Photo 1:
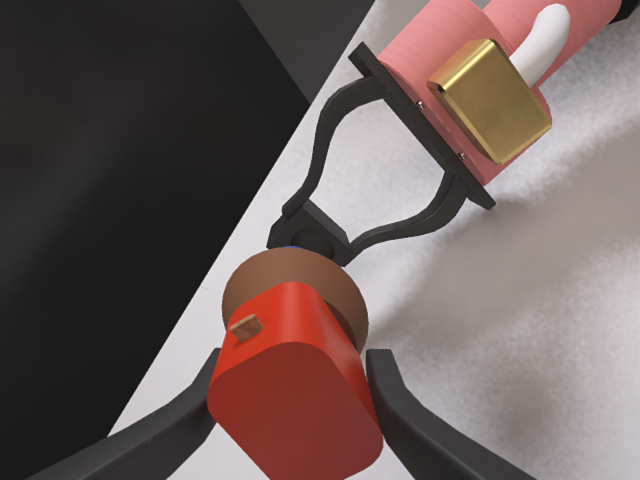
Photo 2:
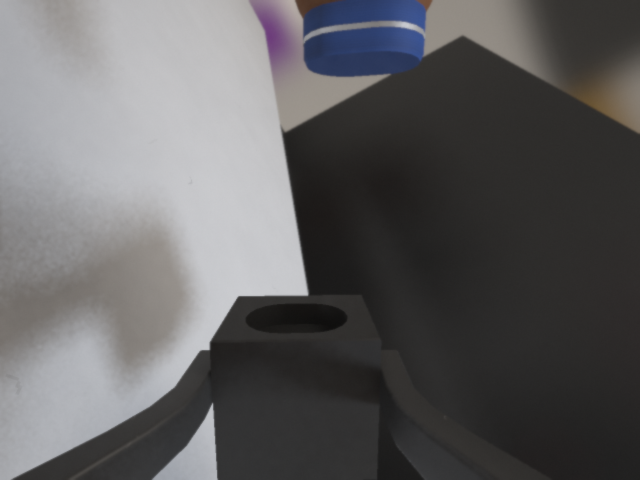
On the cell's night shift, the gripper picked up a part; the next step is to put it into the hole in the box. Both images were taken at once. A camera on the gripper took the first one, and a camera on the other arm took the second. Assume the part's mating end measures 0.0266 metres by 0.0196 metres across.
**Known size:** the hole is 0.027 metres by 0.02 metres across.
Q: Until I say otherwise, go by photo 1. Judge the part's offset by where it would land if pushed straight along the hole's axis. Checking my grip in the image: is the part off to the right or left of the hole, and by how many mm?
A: Left, 8 mm

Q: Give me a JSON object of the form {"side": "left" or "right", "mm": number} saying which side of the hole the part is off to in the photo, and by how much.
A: {"side": "left", "mm": 8}

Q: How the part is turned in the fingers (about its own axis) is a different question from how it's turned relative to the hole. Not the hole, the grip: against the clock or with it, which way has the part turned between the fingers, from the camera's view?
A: against

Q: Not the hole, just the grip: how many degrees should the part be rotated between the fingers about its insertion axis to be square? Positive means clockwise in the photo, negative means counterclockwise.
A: 30°
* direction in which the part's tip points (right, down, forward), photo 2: [0.00, 0.98, 0.21]
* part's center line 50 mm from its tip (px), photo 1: (298, 359)
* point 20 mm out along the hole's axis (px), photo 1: (314, 262)
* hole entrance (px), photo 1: (312, 248)
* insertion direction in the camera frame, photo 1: [-0.05, -0.35, 0.93]

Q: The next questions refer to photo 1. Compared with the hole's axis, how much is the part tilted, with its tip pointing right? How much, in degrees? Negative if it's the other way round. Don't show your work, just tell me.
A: -1
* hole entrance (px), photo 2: (296, 316)

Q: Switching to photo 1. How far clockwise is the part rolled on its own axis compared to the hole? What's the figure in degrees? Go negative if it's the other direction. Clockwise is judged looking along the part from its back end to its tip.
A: 17

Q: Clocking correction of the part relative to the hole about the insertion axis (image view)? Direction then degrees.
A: CCW 17 deg
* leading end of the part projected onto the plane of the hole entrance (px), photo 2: (356, 322)

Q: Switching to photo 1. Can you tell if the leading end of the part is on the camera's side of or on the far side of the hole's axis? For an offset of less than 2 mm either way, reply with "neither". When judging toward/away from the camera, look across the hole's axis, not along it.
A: camera's side

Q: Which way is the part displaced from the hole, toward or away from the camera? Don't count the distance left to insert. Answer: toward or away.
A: toward
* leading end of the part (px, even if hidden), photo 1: (295, 275)
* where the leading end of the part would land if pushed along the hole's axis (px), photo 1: (297, 225)
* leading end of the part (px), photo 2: (361, 65)

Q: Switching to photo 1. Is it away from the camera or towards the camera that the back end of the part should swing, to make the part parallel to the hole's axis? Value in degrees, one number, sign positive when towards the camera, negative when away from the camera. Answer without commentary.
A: -1
